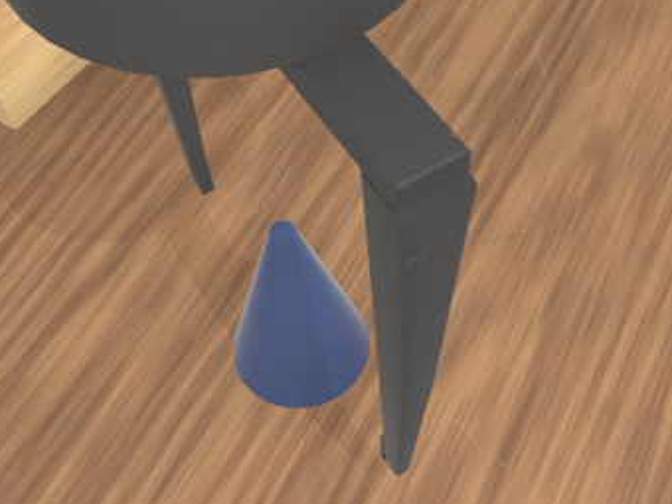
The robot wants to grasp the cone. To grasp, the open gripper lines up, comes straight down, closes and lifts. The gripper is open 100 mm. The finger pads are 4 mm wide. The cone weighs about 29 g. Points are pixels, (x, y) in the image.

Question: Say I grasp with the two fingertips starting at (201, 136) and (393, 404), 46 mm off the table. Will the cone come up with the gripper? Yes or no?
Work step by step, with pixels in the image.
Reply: Way in: clear.
The fingers overlap it by 15 mm from their tips.
Width at the pads: 14 mm
Once gripped, the pads press on it about 15° from head-on.
Weight: about 29 g
Center of mass: (296, 316), 1 mm horizontally from the middle of where it's gripped
The pads can hold that.
Answer: Yes
